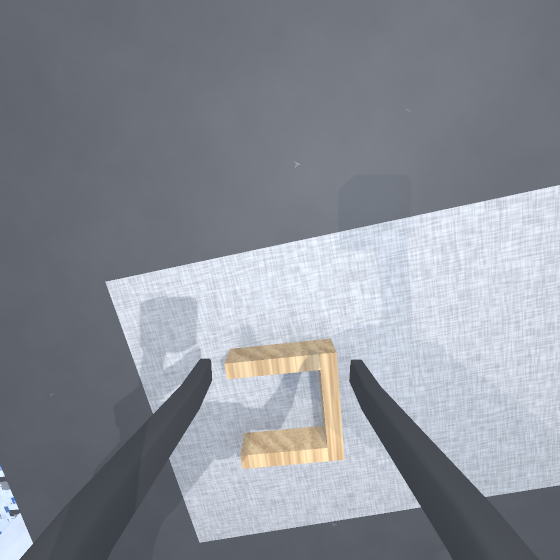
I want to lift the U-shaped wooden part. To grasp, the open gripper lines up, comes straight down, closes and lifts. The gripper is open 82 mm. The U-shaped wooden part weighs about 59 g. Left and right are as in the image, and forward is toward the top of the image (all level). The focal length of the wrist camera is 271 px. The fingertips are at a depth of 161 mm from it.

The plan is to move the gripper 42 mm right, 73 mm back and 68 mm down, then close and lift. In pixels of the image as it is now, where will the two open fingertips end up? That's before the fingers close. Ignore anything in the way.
(281, 403) and (373, 403)

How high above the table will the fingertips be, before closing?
15 mm

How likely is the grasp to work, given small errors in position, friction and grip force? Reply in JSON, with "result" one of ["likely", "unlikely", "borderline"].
{"result": "likely"}

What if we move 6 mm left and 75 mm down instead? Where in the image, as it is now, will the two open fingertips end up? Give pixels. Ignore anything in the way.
(226, 323) and (321, 323)

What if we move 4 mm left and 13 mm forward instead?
(203, 350) and (344, 350)
